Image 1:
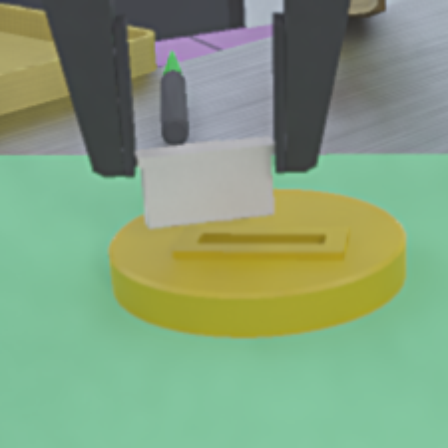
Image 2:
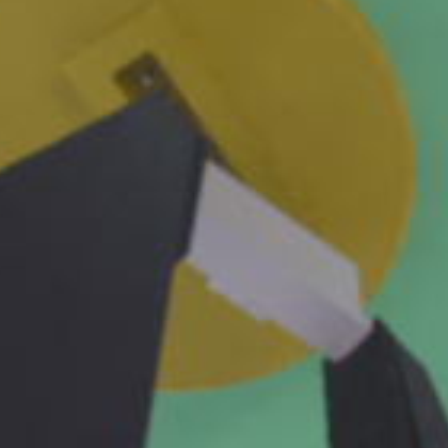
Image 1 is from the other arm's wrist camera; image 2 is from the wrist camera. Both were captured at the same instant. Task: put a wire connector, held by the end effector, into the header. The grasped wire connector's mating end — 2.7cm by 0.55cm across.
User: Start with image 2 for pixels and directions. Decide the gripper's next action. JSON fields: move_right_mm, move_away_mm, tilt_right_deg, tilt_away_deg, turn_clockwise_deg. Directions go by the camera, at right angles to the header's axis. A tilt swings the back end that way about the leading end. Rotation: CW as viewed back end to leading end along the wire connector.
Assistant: {"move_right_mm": -9.4, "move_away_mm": -5.7, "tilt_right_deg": 0, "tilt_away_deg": 0, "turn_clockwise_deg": 20}
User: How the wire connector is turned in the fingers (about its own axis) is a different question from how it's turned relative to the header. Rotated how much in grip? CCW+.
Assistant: +10°
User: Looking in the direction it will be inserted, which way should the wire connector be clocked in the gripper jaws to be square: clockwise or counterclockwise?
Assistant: Clockwise
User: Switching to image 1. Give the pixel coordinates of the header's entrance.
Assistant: (261, 238)
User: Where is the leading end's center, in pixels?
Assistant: (209, 217)
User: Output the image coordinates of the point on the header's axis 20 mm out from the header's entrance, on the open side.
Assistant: (257, 147)
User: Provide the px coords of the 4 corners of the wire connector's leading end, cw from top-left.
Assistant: (144, 220), (269, 206), (274, 215), (148, 229)
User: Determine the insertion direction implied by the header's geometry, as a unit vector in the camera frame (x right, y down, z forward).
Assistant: [0.04, 0.86, 0.51]
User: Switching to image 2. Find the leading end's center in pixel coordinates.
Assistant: (260, 221)
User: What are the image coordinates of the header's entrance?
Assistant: (194, 152)
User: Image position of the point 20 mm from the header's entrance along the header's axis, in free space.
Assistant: (179, 218)
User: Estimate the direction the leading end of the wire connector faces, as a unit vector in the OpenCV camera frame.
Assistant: [0.03, -0.45, 0.89]
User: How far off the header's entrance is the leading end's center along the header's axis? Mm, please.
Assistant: 6 mm
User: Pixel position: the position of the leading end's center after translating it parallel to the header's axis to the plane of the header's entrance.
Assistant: (261, 202)
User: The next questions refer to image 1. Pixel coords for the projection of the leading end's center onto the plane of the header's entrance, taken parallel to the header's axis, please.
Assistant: (211, 244)
